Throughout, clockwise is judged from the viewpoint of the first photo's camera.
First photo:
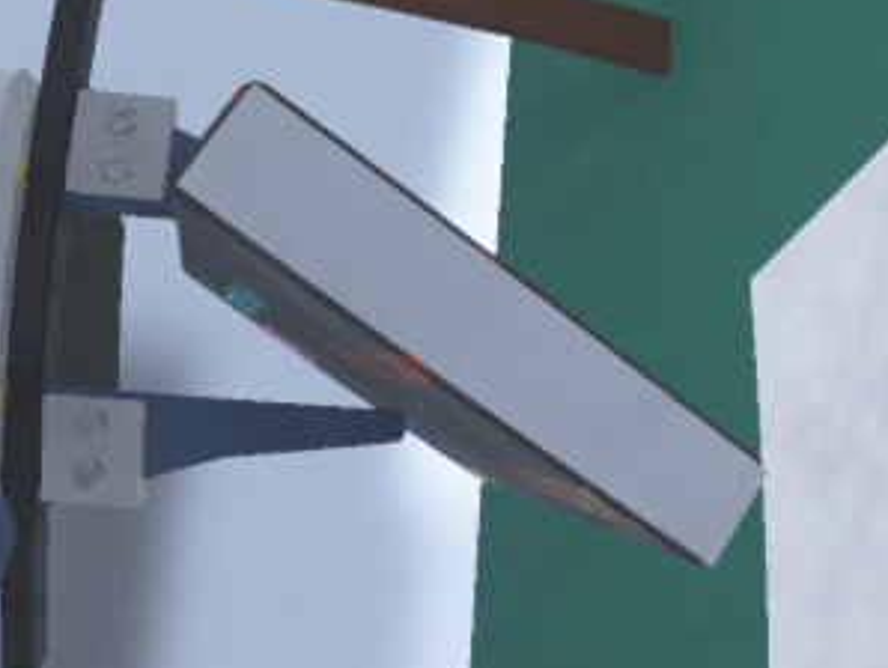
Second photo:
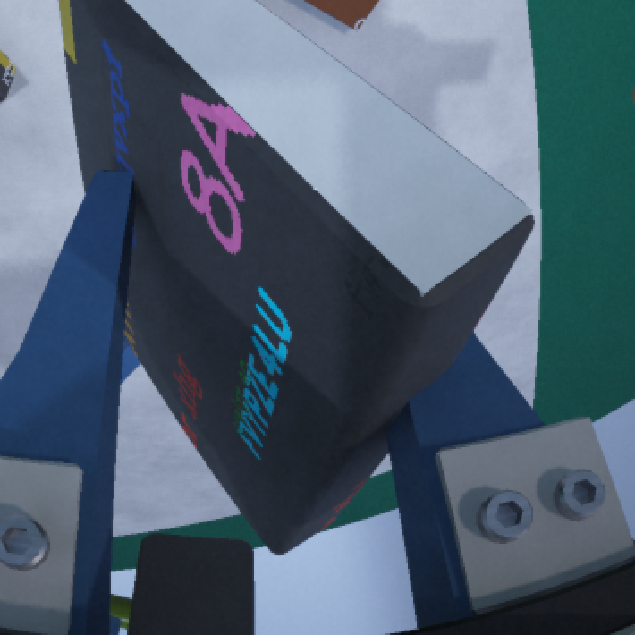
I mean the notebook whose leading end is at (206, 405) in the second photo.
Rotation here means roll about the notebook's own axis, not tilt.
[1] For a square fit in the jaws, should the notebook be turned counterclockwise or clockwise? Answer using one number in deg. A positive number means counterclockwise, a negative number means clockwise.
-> 31
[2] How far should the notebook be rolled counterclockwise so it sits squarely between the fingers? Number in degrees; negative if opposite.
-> 31
